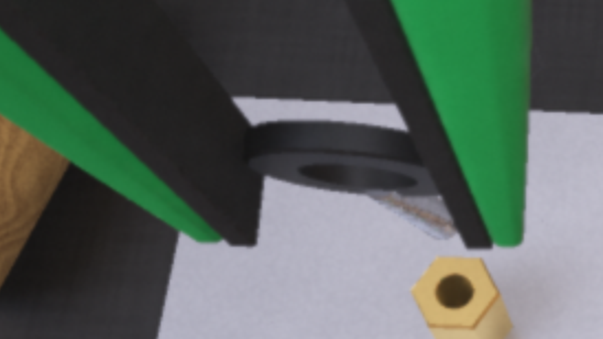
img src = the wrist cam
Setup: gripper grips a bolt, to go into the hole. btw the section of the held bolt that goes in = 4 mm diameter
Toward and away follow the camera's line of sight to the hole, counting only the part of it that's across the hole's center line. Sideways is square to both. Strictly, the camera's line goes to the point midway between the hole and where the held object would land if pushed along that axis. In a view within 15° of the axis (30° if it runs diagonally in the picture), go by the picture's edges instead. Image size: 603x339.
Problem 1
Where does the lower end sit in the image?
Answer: (442, 223)
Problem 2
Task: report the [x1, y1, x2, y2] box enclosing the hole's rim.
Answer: [435, 274, 473, 308]
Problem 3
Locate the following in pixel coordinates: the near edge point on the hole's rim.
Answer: (462, 306)
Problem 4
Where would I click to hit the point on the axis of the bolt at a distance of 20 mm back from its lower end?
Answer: (394, 188)
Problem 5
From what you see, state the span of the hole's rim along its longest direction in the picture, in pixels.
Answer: 38 px
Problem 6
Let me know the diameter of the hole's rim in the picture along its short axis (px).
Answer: 34 px
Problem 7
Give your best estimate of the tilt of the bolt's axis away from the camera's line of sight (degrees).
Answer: 15.4 degrees
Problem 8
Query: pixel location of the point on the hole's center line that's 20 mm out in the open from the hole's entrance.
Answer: (417, 216)
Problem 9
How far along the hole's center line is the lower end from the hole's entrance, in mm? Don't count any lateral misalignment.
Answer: 17 mm
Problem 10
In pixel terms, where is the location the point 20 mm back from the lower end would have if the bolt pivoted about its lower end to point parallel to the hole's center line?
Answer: (397, 121)
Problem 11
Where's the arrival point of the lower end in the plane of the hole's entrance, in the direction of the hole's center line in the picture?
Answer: (470, 286)
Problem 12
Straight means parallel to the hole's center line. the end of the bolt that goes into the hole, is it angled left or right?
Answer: right
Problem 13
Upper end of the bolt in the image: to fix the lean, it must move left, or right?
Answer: right
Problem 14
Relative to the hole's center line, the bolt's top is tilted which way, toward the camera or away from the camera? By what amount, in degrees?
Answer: toward, 16.9 degrees
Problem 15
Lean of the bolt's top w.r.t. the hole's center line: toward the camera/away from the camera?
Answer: toward
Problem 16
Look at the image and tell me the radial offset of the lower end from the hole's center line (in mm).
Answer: 2 mm
